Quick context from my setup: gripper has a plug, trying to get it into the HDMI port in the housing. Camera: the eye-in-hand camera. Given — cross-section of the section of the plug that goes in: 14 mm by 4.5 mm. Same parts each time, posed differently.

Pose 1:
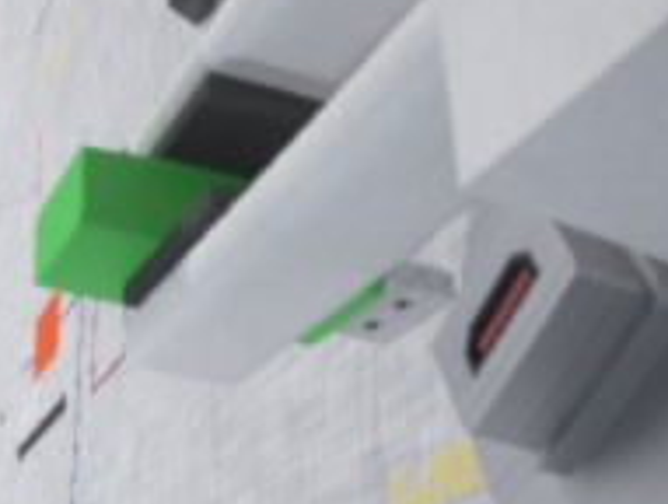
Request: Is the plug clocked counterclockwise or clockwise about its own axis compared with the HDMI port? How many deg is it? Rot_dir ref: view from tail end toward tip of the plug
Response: clockwise, 28.6°
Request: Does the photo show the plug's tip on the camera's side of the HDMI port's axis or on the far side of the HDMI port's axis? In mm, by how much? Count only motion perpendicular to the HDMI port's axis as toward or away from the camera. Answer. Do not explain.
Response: camera's side, 2.8 mm
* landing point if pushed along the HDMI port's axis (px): [508, 329]

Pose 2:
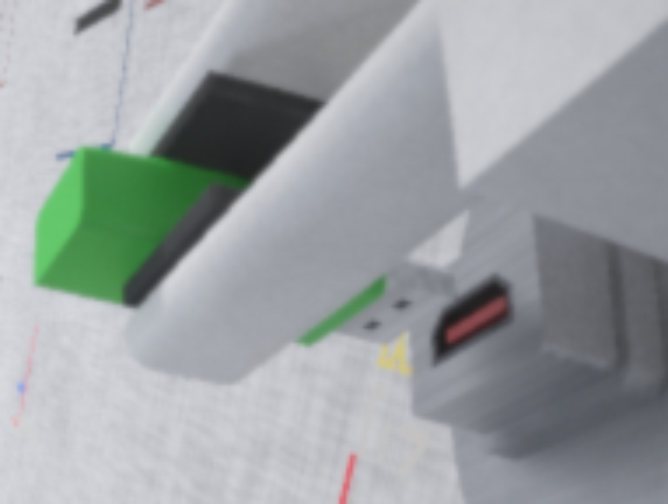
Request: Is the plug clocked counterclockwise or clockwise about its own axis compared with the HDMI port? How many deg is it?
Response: 0.0°
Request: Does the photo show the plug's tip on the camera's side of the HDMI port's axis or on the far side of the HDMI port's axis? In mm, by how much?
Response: 0.0 mm
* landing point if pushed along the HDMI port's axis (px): [470, 318]
